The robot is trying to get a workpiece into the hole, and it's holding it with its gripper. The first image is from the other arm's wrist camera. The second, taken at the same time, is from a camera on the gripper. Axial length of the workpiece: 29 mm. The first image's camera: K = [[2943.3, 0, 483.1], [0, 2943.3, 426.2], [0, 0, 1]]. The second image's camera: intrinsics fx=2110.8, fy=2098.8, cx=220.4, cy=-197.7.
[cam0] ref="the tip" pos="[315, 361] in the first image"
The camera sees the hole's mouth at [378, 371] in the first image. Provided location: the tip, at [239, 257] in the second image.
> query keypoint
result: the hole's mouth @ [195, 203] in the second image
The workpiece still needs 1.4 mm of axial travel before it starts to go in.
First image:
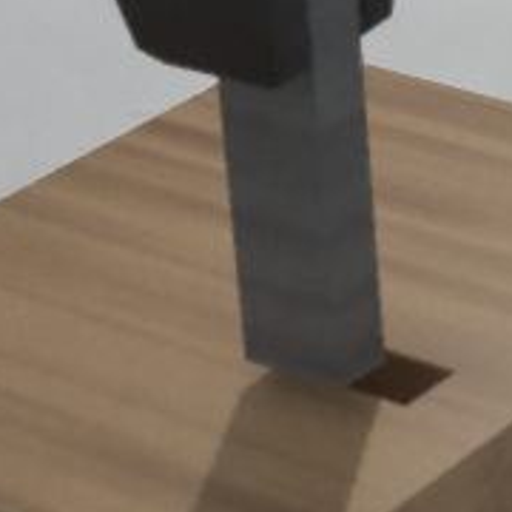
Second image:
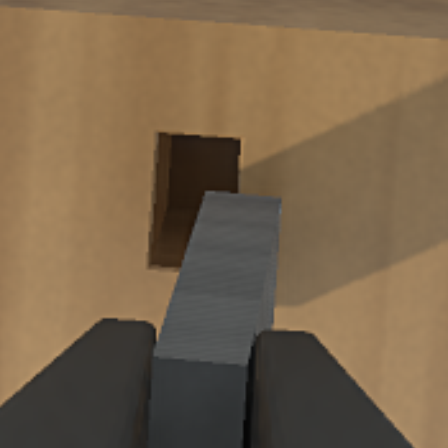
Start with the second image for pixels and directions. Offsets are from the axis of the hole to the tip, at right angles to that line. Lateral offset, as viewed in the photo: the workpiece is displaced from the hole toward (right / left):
Right

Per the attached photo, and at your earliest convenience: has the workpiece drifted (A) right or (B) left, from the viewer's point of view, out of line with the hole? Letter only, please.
A

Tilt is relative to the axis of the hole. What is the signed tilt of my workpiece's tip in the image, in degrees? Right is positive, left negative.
2°

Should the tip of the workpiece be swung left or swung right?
It should be swung left.

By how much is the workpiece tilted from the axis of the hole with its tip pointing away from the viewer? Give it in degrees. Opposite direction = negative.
-2

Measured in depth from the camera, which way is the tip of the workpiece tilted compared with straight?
Toward the camera

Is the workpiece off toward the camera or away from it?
away
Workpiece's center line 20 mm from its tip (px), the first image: [291, 95]
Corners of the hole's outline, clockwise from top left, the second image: [158, 133], [240, 139], [231, 273], [149, 266]
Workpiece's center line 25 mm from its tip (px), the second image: [201, 410]
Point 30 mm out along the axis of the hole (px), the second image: [157, 361]
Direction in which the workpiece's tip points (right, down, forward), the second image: [0.09, -0.12, 0.99]
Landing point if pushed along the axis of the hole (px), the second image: [240, 251]
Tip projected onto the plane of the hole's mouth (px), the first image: [316, 379]

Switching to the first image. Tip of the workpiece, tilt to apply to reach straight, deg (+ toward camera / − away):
-3°

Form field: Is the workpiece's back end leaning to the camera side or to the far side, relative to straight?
The back end leans 3° to the far side.

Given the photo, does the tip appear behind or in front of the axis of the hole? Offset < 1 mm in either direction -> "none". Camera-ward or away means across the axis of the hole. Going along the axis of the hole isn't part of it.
none
